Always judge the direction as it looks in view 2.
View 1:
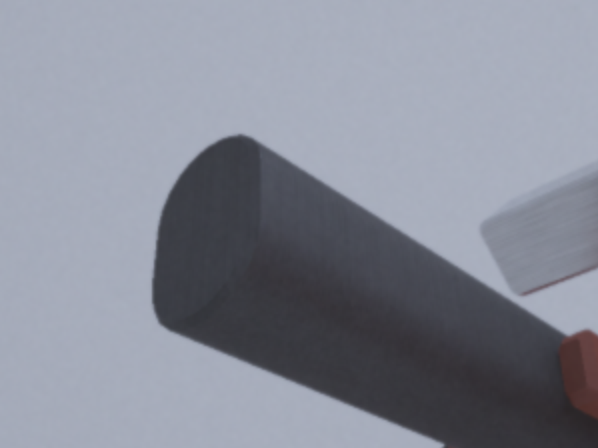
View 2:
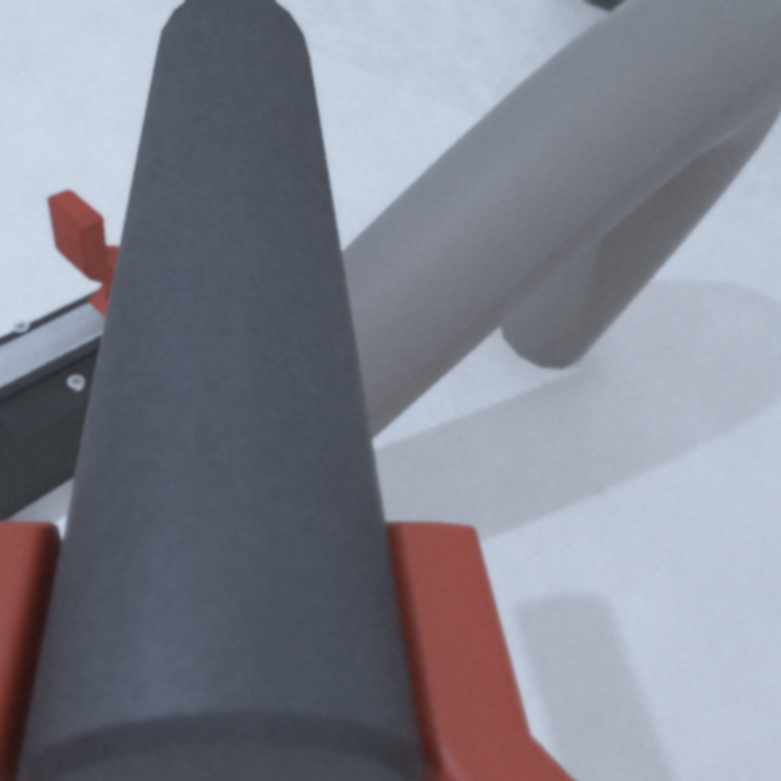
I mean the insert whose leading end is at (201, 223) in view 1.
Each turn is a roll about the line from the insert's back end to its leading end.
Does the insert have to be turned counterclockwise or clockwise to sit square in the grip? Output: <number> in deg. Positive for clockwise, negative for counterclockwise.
-5.9
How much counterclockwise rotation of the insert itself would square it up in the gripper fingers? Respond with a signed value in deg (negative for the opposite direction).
5.9
